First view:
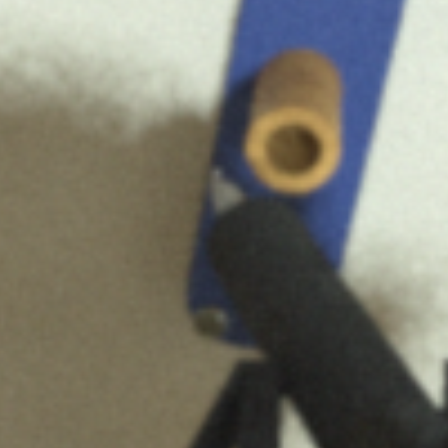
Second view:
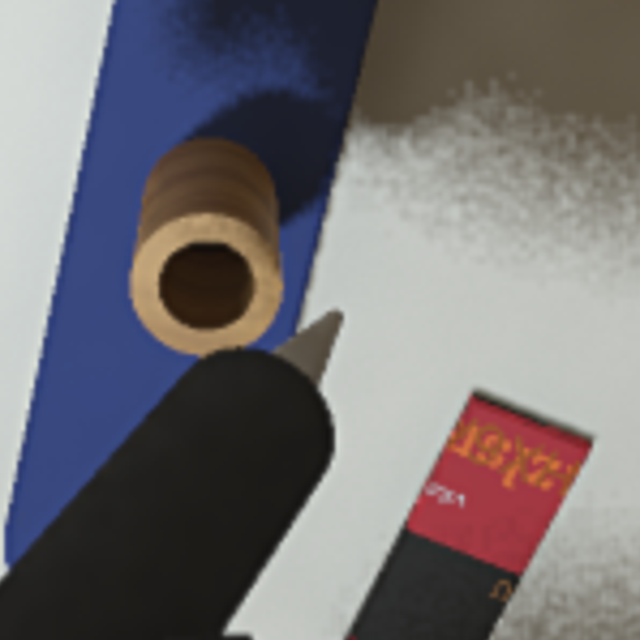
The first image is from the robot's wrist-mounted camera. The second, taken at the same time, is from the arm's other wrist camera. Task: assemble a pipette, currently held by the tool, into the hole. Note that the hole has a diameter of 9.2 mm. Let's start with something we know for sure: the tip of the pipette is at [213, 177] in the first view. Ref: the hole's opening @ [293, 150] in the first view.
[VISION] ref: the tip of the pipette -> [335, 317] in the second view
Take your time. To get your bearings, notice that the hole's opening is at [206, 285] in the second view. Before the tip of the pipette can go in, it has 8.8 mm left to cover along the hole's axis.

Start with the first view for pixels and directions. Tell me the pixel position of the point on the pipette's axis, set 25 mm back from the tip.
[259, 249]

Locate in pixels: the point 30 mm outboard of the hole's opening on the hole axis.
[283, 243]

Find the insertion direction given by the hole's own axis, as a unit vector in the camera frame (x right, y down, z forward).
[-0.03, -0.41, 0.91]

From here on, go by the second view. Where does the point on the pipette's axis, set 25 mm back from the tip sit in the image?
[242, 439]

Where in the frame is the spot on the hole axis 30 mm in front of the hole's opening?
[201, 422]

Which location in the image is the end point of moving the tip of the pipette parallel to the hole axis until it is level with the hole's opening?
[330, 282]

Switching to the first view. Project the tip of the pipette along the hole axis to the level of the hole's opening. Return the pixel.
[218, 152]

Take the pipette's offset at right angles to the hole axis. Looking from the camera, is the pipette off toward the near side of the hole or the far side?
Far side

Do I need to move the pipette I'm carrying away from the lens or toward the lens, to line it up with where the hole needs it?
I need to move it toward the lens.

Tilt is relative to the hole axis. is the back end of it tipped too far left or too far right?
right

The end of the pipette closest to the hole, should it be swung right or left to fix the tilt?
It should be swung right.

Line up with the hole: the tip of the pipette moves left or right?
Right

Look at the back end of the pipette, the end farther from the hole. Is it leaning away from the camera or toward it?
Toward it

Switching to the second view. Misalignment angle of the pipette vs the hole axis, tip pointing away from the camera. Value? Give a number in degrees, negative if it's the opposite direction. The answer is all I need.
-1
